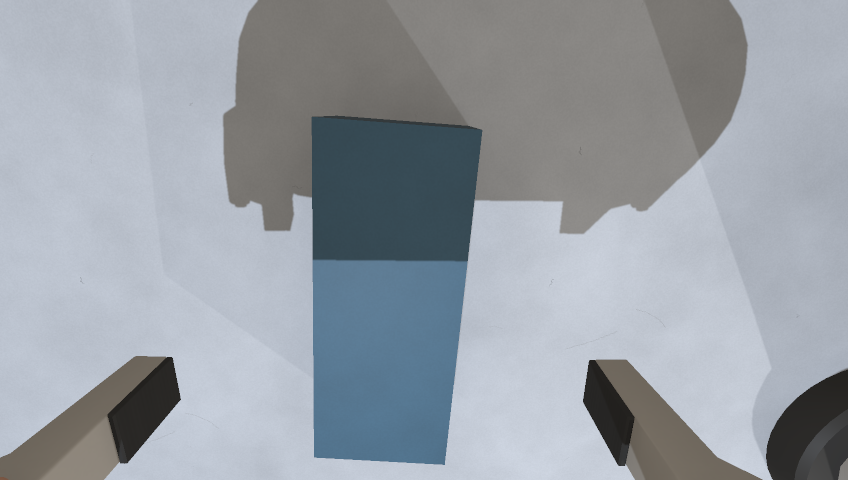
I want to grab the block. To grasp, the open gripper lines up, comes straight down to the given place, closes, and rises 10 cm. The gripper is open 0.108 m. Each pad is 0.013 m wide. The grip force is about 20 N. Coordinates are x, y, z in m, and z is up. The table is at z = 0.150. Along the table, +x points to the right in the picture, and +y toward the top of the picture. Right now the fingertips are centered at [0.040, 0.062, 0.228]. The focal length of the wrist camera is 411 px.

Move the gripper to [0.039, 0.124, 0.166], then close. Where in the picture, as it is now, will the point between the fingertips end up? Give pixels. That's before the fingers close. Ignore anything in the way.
[387, 130]

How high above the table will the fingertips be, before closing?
0.016 m

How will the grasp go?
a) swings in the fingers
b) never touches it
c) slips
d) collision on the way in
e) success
e

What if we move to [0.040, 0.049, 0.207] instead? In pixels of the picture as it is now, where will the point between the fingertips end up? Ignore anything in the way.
[389, 374]

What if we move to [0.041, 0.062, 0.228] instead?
[385, 379]
